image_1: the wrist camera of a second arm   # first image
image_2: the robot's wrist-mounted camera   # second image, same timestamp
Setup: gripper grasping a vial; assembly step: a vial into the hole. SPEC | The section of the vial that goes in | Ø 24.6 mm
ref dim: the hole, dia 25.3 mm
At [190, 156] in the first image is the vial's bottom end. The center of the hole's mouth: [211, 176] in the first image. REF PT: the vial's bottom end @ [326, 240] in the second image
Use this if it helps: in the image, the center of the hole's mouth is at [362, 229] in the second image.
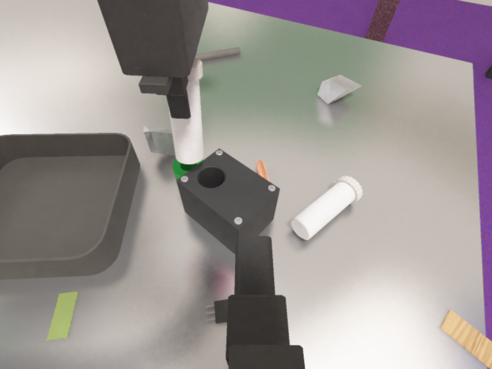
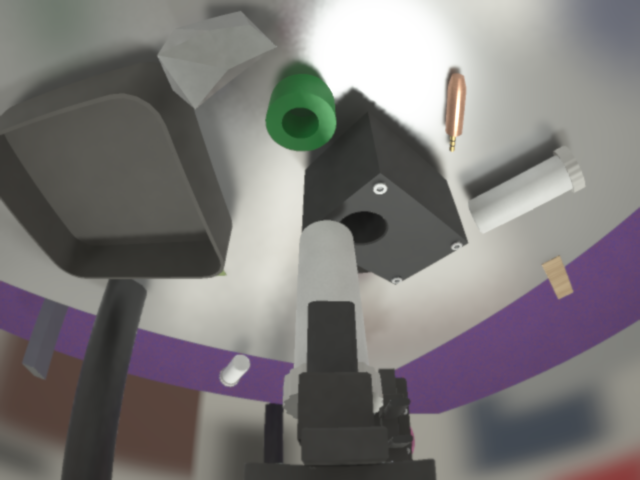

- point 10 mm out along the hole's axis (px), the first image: [210, 169]
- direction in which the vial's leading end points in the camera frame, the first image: [-0.05, 0.76, 0.65]
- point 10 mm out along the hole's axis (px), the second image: [364, 244]
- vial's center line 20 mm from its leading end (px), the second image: [327, 271]
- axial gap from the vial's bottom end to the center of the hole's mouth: 15.5 mm
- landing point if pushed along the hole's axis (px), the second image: [325, 216]
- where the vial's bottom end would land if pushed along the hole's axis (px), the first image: [192, 168]
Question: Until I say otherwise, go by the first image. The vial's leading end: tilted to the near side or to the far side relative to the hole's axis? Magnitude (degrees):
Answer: 11.1° to the near side
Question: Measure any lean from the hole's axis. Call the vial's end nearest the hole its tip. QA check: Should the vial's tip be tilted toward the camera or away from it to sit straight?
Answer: The tip should be tilted 11.1° away from the camera.
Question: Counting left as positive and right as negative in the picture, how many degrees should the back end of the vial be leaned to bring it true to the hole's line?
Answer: 3.4°
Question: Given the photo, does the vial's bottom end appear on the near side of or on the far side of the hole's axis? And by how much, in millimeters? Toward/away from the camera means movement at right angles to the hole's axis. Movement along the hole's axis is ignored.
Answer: 13.5 mm to the far side
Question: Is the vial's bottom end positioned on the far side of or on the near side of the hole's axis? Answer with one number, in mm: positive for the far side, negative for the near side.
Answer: 13.5
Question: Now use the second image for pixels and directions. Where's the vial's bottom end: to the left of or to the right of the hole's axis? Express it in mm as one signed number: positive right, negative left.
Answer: -17.9
